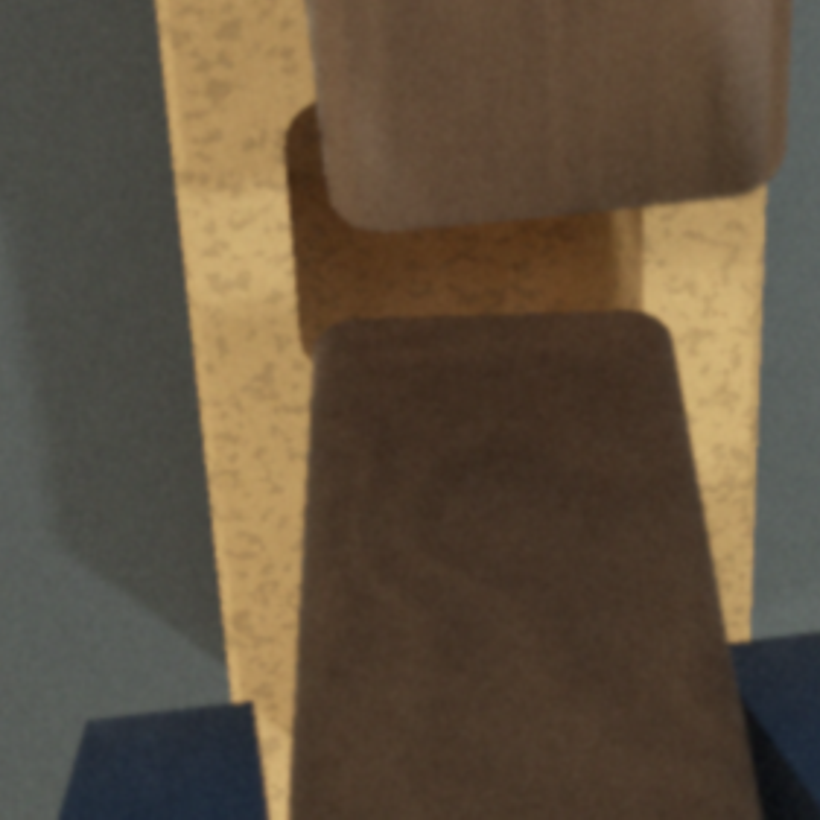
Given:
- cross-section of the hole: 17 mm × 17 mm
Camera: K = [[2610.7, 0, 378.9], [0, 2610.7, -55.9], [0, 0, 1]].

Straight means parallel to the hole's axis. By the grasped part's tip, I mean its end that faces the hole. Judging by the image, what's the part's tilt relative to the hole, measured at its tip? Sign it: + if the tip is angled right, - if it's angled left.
4.2°
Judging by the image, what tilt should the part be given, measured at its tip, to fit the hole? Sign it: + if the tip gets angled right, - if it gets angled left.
-4.2°
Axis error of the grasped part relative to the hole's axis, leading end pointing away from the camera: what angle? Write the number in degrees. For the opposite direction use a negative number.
8.6
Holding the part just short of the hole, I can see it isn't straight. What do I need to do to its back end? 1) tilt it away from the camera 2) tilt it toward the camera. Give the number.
1
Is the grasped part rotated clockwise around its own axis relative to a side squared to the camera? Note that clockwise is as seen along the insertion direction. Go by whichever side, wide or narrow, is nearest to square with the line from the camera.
yes
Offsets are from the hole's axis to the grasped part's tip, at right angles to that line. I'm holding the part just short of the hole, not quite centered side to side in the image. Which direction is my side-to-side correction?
Rightward.
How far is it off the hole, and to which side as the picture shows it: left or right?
0.8 mm to the left
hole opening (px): [468, 228]
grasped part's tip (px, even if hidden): [495, 455]
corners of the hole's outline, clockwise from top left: [279, 99], [645, 65], [643, 349], [302, 382]
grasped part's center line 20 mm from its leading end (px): [515, 775]
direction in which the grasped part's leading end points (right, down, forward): [0.01, -0.40, 0.92]
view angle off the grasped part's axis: 34.4°
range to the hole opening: 12.6 cm
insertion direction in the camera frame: [-0.09, -0.51, 0.85]
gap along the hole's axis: 15.2 mm
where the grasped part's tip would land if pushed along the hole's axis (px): [454, 239]
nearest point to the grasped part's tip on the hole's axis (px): [511, 443]
